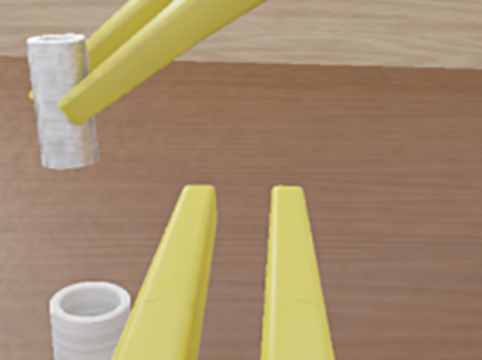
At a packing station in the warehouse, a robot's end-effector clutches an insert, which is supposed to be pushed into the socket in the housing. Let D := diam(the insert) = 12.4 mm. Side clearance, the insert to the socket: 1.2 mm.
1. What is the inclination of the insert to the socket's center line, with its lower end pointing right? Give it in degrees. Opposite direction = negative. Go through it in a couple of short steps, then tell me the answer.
Lower end at (71, 161)
20 mm back along its center line: (60, 72)
If it were straight, that would be at (65, 75)
The difference has a component of 5.3 px left
At about 4.77 px/mm, that's 5.3 / 4.77 = 1.1 mm
Its top leans asin(1.1 / 20) = 3° that way, so its lower end points right
Answer: 3
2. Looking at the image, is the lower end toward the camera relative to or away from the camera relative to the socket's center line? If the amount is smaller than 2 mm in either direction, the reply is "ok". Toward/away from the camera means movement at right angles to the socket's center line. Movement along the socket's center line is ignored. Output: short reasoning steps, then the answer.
Lower end at (71, 161), socket at (90, 300)
Gap along the axis ≈ 38.1 mm
Pushed straight in, it lands at (80, 307)
Its miss has a component of 6.8 px toward the camera
Scale that way ≈ 2.06 px/mm
Offset = 6.8 / 2.06 = 3.3 mm
Answer: Toward
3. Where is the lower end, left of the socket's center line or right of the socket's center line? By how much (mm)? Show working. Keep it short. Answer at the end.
Lower end at (71, 161), socket at (90, 300)
Gap along the axis ≈ 38.1 mm
Pushed straight in, it lands at (80, 307)
Its miss has a component of 10.4 px left
Scale that way ≈ 4.24 px/mm
Offset = 10.4 / 4.24 = 2.5 mm
Answer: Left, 2.5 mm
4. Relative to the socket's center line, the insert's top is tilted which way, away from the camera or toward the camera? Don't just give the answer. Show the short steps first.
If it were straight, the insert would be seen about 68° from end-on
It's seen about 77° from end-on
Its top leans 77 - 68 = 9° away from the camera, so its lower end points toward the camera
Answer: Away
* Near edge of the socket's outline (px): (91, 315)
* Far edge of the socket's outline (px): (89, 285)
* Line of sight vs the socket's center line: 60 degrees
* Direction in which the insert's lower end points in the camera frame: [0.04, 0.95, 0.31]
